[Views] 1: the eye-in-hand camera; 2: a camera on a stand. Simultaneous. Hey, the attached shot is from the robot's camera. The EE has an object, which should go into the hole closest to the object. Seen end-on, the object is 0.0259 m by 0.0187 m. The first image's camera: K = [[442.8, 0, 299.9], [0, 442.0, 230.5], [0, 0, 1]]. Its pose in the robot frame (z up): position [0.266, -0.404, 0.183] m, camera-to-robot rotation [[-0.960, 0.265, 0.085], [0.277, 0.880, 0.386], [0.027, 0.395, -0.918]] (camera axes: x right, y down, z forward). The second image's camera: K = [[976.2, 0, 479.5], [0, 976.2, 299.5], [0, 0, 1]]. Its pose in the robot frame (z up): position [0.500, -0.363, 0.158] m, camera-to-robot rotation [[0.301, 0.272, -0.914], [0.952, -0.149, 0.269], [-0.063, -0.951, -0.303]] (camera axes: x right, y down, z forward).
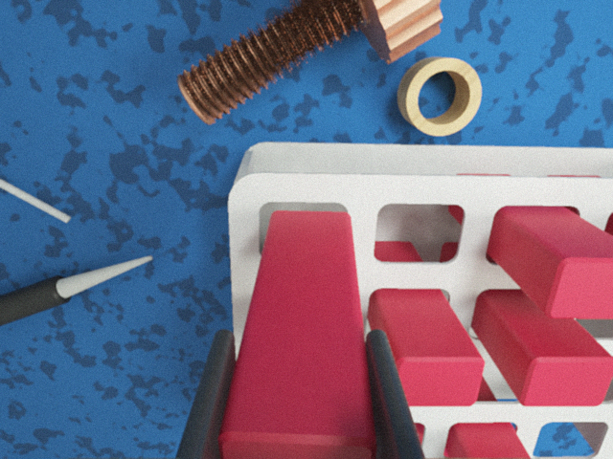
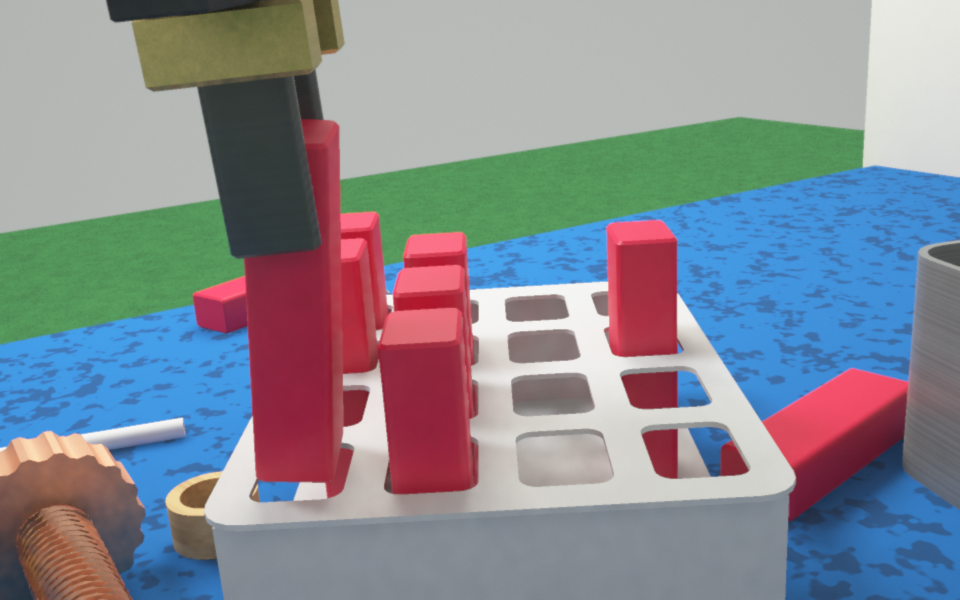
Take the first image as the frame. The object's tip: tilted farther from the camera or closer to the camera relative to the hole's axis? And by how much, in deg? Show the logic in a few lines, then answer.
Tip at (310, 235)
50 mm back along its center line: (304, 342)
If it were straight, that would be at (321, 325)
The difference has a component of 16.8 px farther from the camera
At about 3.63 px/mm, that's 16.8 / 3.63 = 4.6 mm
Its rear end leans asin(4.6 / 50) = 5° that way, so its tip points closer to the camera
So: Closer, 5°

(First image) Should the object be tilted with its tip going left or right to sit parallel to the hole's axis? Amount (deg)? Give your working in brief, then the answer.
Tip at (310, 235)
50 mm back along its center line: (304, 342)
If it were straight, that would be at (321, 325)
The difference has a component of 19.0 px left
At about 4.4 px/mm, that's 19.0 / 4.4 = 4.3 mm
Its rear end leans asin(4.3 / 50) = 5° that way, so its tip points right
So: Left, 5°

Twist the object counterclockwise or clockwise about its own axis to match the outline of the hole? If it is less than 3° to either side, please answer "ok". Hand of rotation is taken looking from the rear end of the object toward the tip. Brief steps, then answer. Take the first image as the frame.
Across its tip, its midline runs from (274, 234) to (347, 236)
Matched to the hole, that would run from (274, 233) to (347, 236)
So it's rolled about 1° counterclockwise
So: ok

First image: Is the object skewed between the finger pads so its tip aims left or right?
Right

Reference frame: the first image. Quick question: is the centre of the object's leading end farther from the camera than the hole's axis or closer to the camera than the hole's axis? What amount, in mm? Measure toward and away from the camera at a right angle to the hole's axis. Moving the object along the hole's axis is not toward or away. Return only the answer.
Closer, 0.4 mm

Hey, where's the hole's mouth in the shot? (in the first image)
(303, 233)

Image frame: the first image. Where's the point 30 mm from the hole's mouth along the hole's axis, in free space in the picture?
(306, 277)

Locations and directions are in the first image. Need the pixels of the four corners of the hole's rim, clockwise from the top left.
(258, 201), (349, 202), (345, 263), (259, 263)

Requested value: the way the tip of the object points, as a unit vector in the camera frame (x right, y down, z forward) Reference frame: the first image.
[0.05, -0.48, 0.87]

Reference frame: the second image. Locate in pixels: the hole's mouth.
(304, 470)

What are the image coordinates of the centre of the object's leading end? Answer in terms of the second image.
(301, 456)

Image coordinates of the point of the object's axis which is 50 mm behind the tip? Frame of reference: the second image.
(295, 267)

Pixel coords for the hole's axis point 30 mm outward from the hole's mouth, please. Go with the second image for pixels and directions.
(289, 357)

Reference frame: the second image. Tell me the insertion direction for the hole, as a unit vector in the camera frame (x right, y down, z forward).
[0.06, 0.95, 0.30]

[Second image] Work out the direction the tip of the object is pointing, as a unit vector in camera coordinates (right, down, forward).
[-0.04, 0.93, 0.37]

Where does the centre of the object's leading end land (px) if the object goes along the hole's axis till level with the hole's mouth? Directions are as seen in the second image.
(302, 466)

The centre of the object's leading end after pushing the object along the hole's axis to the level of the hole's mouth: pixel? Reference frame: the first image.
(310, 231)
